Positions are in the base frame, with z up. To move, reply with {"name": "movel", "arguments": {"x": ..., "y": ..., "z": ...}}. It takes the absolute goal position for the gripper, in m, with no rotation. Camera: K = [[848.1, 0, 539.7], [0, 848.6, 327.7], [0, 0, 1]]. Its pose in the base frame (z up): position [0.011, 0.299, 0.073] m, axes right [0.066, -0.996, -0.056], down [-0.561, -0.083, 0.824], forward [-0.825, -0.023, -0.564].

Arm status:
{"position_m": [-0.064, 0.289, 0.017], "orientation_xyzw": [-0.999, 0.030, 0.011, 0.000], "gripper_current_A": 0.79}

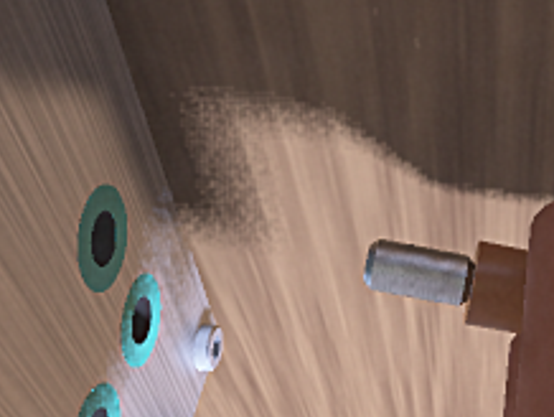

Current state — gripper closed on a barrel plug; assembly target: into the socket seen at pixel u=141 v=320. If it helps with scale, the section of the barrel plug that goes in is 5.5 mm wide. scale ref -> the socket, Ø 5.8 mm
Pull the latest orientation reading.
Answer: [-0.999, 0.030, 0.011, 0.000]

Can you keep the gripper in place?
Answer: {"name": "movel", "arguments": {"x": -0.064, "y": 0.289, "z": 0.017}}

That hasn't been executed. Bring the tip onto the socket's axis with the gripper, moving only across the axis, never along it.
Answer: {"name": "movel", "arguments": {"x": -0.079, "y": 0.290, "z": 0.018}}
